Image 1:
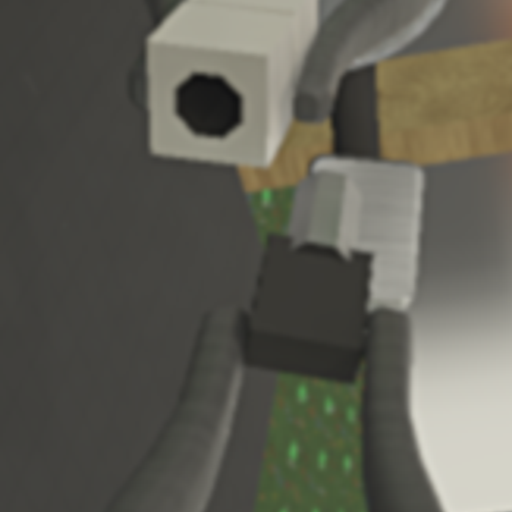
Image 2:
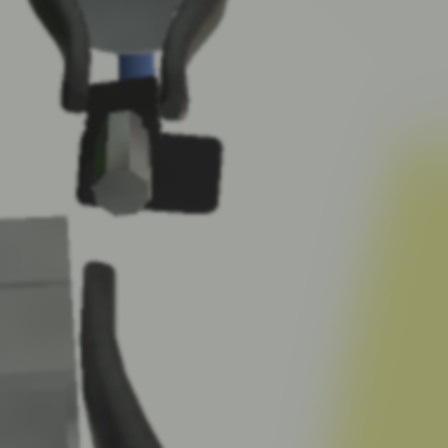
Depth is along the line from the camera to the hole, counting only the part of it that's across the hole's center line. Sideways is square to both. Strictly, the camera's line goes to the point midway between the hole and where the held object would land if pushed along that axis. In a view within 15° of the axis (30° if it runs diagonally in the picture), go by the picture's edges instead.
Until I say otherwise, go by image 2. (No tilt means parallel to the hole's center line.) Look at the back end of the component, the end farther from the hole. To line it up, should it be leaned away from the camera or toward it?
Away
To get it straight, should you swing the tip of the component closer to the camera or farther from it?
closer
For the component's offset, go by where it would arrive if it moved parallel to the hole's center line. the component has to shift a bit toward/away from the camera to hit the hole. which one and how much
away, 10.6 mm
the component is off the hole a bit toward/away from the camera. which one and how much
toward, 10.6 mm
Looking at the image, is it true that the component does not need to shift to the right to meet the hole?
Yes
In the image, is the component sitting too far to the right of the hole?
Yes
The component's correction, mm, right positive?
-17.0 mm
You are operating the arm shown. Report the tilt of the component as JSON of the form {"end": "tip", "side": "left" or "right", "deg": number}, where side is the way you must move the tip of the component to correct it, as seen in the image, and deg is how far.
{"end": "tip", "side": "right", "deg": 5.4}
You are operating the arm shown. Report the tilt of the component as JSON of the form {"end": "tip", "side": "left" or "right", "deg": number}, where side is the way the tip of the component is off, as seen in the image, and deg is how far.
{"end": "tip", "side": "left", "deg": 5.4}
